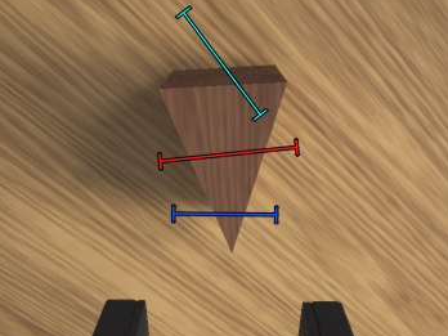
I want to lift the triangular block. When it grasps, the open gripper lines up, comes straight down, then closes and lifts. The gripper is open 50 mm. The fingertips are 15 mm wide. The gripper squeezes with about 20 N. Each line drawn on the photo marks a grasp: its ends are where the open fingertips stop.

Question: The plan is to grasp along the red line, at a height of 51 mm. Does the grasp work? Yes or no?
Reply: No
